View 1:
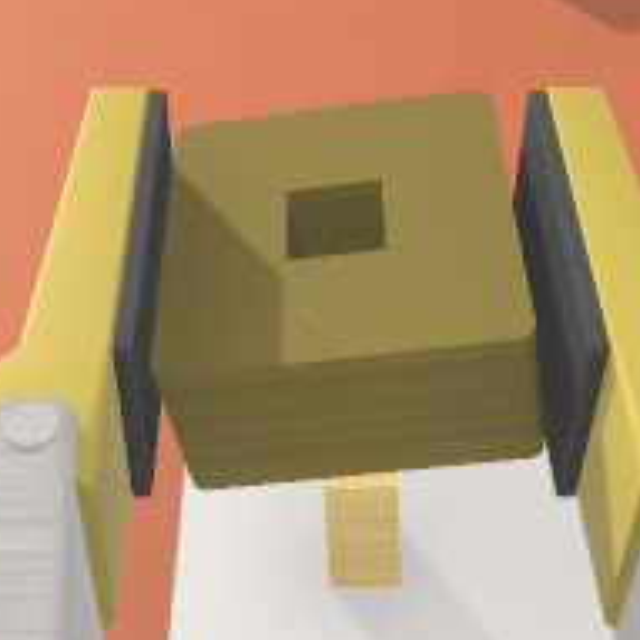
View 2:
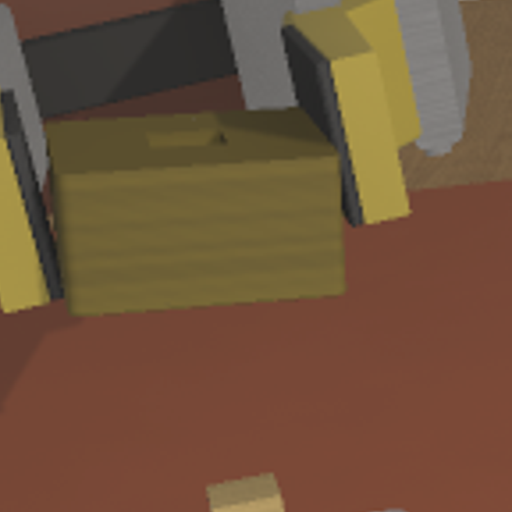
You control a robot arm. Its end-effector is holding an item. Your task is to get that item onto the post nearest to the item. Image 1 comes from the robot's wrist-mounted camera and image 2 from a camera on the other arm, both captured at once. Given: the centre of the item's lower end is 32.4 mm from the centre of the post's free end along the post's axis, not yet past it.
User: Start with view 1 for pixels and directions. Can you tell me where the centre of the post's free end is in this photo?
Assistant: (360, 454)
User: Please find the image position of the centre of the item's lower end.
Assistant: (359, 335)
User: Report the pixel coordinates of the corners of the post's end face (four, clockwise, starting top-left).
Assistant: (323, 424), (395, 422), (399, 486), (323, 487)
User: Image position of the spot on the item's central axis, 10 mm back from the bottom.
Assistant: (347, 279)
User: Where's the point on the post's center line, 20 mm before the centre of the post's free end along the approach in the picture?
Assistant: (357, 362)
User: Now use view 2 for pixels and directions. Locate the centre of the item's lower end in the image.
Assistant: (196, 273)
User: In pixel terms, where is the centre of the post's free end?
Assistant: (242, 490)
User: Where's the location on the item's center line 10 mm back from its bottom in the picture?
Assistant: (191, 205)
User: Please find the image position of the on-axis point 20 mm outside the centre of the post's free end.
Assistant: (218, 364)
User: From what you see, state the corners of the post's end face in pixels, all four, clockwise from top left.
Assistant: (205, 486), (272, 472), (281, 495), (212, 509)
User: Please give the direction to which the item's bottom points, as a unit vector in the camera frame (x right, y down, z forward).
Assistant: [0.02, 0.94, 0.35]
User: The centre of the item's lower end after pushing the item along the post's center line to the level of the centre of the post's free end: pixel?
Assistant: (236, 478)
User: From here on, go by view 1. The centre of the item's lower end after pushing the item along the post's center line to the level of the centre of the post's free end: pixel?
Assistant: (364, 492)
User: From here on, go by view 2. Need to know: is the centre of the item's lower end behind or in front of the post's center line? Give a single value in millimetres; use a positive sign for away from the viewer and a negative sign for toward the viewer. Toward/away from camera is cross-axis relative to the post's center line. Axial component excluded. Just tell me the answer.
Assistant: 6
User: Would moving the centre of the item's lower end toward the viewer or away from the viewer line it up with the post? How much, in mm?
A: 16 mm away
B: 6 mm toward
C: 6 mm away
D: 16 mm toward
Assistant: B
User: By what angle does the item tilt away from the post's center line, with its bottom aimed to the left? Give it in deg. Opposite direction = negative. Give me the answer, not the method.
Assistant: 7
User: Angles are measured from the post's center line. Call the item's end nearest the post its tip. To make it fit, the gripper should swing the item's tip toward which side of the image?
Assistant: Right
